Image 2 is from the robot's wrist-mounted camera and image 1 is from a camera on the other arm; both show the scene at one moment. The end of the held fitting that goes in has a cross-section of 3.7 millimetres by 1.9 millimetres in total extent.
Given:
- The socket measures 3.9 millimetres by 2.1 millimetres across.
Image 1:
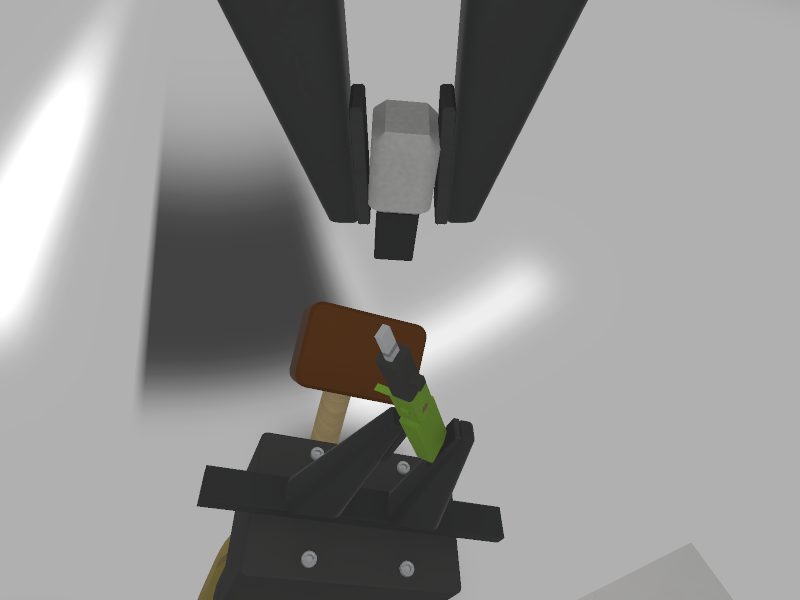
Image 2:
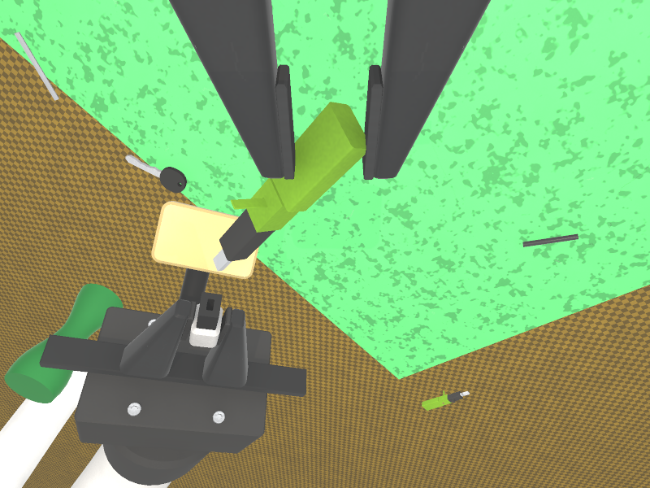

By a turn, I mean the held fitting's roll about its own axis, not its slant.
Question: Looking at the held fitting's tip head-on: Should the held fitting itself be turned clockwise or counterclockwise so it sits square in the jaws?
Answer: Counterclockwise
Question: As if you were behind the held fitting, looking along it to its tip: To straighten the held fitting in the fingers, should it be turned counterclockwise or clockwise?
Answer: Clockwise
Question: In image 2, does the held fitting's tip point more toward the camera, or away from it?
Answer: Away
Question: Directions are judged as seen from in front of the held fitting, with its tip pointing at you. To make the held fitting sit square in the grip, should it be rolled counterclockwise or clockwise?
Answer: Counterclockwise
